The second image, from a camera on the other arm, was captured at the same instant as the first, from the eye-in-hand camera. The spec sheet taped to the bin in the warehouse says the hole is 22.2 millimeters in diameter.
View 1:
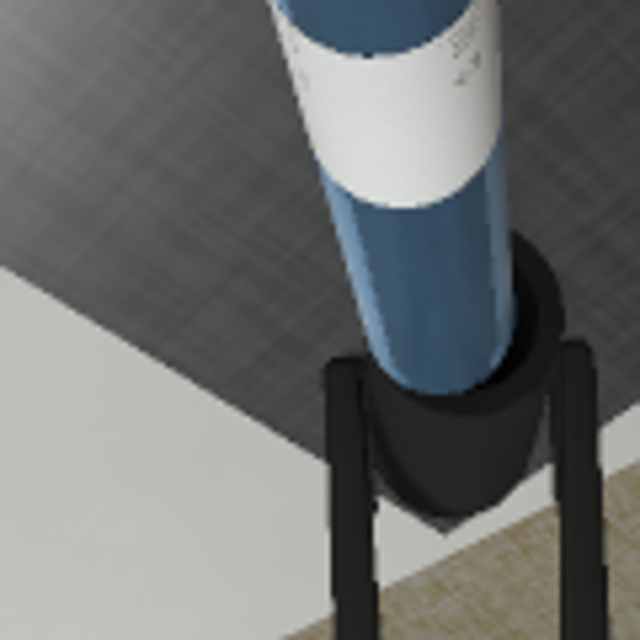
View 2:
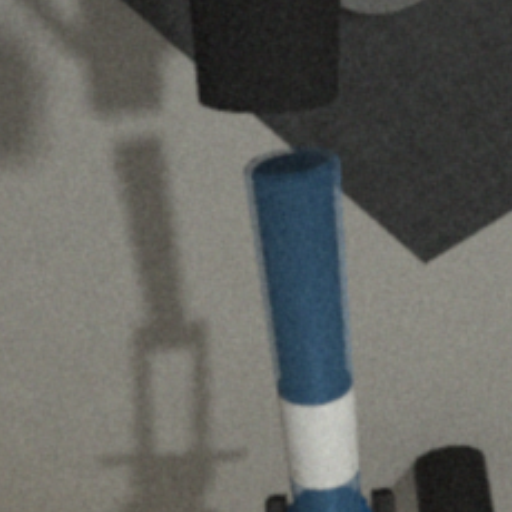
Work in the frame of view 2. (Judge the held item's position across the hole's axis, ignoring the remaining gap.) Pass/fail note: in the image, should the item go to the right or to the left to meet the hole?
To the left
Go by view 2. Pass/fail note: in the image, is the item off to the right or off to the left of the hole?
Off to the right
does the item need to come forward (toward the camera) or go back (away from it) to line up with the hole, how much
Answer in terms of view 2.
back, 4.7 mm
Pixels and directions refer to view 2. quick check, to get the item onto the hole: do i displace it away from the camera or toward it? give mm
away from the camera, 4.7 mm
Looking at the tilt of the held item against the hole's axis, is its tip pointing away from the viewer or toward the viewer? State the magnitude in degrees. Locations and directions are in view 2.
1° toward
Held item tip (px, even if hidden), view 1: [440, 322]
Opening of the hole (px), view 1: [465, 316]
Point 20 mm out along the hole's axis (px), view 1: [471, 260]
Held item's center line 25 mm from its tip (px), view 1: [427, 245]
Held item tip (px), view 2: [290, 159]
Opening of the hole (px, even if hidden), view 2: [268, 98]
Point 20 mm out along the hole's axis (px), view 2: [271, 193]
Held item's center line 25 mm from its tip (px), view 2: [302, 267]
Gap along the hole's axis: 11.4 mm
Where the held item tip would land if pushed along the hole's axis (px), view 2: [289, 102]
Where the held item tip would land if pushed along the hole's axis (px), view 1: [438, 351]
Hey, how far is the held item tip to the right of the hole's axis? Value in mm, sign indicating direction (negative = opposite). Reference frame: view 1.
-3.6
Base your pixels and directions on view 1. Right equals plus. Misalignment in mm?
-3.6 mm
